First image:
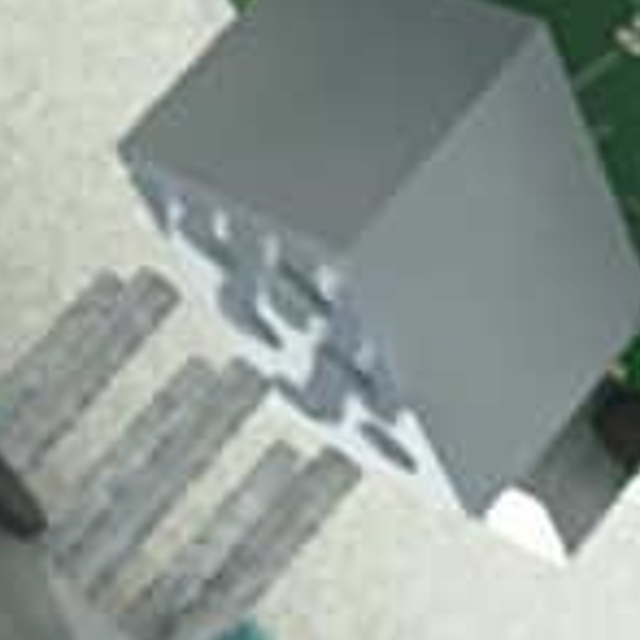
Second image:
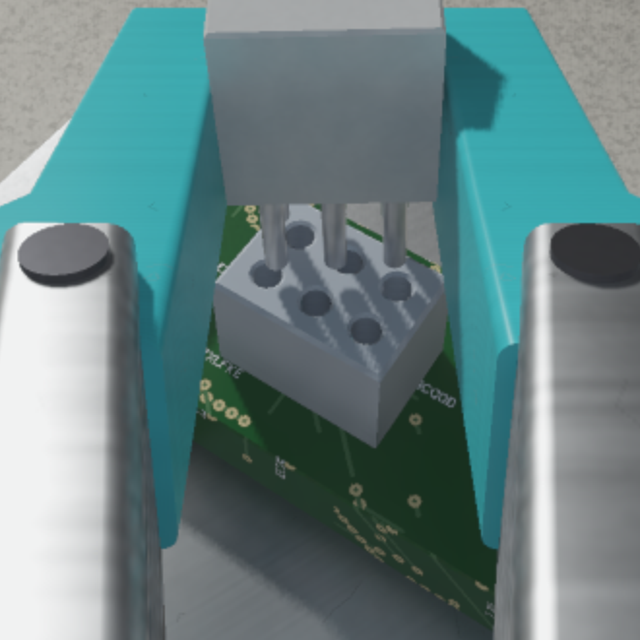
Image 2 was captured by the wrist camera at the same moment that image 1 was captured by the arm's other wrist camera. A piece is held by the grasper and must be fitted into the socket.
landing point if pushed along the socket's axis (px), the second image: (335,247)
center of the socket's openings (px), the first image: (297,346)
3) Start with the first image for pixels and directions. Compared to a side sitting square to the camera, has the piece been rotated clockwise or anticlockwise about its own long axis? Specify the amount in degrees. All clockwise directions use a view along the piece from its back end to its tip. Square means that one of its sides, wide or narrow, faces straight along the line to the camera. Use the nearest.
16.3° clockwise
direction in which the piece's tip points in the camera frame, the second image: [0.03, 0.70, 0.72]
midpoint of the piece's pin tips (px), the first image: (231,371)
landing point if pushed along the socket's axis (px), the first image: (257,342)
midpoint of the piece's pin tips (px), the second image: (335,236)
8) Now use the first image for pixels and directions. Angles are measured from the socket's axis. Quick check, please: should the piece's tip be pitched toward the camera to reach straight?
No
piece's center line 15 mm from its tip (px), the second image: (330,117)
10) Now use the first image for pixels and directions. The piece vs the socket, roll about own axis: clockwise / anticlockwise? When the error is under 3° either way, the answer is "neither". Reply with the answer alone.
anticlockwise
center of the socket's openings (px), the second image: (332,280)
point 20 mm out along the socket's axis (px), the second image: (332,125)
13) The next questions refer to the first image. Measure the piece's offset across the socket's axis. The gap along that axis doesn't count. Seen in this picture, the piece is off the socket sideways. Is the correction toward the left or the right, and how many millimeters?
Toward the right, 1.3 mm
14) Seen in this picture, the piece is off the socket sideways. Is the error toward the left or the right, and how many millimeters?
Toward the left, 1.3 mm
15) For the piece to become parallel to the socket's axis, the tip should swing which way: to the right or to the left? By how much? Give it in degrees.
1.3° right
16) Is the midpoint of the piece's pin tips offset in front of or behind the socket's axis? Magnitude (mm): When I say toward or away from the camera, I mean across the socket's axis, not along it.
3.3 mm behind
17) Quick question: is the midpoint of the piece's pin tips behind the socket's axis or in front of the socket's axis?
behind
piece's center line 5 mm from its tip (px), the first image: (148,467)
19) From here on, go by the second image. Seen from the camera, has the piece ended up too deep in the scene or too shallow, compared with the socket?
Too deep
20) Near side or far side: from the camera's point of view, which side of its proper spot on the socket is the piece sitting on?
Far side
